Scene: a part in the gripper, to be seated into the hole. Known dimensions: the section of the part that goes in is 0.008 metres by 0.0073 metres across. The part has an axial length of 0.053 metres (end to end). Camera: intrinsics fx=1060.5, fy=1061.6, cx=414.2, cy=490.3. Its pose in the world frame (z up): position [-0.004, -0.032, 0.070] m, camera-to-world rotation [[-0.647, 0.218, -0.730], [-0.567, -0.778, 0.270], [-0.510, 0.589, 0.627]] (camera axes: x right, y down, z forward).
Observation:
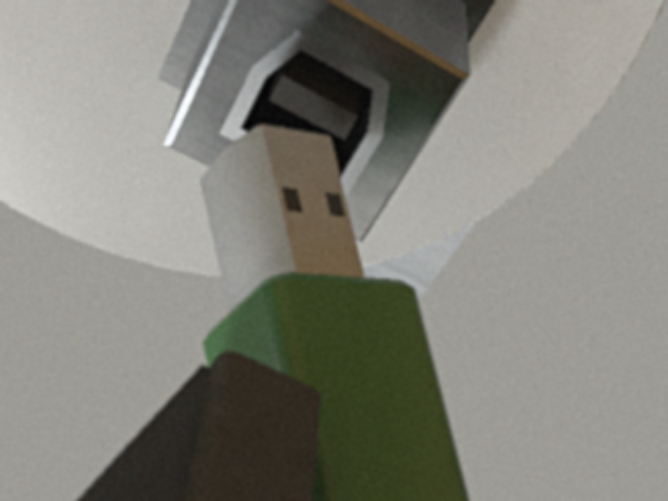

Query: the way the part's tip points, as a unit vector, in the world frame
[-0.19, 0.93, -0.32]

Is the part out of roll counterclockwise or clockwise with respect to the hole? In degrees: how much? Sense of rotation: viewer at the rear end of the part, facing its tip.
clockwise, 2°

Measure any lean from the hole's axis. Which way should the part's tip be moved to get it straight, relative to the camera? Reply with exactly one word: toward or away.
away

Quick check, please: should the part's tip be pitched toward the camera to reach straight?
No

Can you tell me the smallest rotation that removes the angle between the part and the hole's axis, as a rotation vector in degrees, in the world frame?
[15, 13, 29]

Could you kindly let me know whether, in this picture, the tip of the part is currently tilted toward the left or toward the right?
The tip is tilted toward the left.

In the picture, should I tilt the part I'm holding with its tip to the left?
No

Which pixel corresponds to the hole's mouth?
(313, 113)

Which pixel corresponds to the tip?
(270, 156)

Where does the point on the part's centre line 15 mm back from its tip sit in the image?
(316, 349)

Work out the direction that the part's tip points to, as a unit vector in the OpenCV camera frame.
[-0.24, -0.95, 0.19]

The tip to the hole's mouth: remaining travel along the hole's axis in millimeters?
6 mm

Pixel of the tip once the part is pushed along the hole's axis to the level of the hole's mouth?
(278, 112)

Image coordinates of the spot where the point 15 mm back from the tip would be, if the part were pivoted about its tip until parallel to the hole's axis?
(248, 279)

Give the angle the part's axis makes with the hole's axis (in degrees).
35°
